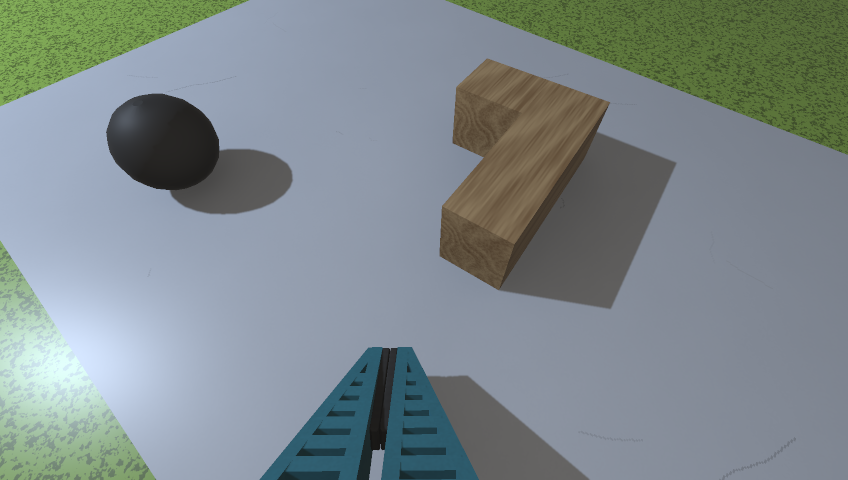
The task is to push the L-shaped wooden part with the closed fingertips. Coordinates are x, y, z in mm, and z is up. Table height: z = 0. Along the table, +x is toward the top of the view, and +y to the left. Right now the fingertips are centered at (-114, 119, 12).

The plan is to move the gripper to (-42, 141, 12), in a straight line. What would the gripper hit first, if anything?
Nothing
